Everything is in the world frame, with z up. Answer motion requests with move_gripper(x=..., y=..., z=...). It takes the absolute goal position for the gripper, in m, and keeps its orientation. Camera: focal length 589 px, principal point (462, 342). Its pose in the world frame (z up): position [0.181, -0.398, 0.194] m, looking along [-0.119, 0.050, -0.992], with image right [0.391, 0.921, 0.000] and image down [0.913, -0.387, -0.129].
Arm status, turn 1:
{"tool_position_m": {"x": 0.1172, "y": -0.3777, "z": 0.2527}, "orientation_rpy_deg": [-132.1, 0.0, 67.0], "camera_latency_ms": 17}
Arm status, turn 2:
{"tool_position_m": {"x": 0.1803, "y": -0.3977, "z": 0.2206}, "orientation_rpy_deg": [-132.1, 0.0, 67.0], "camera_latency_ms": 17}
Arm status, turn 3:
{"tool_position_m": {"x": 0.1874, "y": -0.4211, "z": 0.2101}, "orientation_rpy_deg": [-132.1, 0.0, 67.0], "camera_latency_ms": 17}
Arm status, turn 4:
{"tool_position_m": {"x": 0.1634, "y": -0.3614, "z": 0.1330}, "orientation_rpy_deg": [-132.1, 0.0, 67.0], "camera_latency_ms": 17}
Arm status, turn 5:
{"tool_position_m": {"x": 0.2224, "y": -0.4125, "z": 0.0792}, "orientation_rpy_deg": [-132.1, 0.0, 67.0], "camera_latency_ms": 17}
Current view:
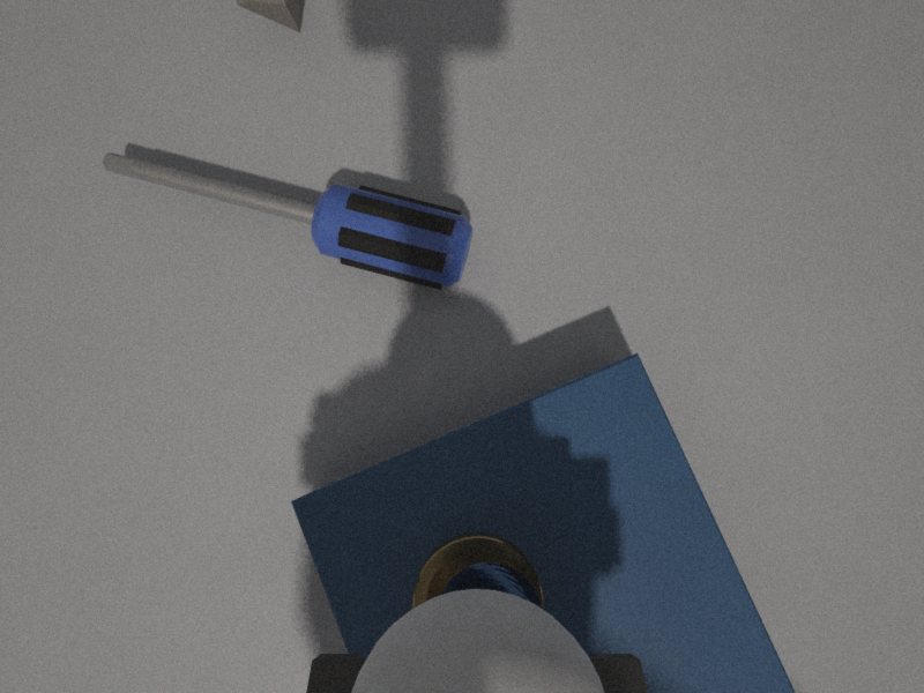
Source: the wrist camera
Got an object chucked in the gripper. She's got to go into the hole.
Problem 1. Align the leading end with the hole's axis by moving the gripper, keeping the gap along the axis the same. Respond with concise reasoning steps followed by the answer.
Now at {"x": 0.2224, "y": -0.4125, "z": 0.0792}
Move by {"x": -0.0010, "y": -0.0026, "z": 0.0000}
x: 0.2224 - 0.0010 = 0.2214
y: -0.4125 - 0.0026 = -0.4151
z: 0.0792 + 0.0000 = 0.0792
=> move_gripper(x=0.2214, y=-0.4151, z=0.0792)
